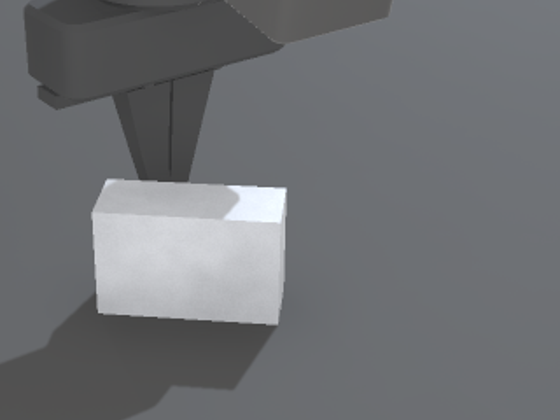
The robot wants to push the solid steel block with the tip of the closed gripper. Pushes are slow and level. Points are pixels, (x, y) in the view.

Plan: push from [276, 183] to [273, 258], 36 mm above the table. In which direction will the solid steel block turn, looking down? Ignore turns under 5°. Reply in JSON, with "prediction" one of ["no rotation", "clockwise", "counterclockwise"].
{"prediction": "clockwise"}
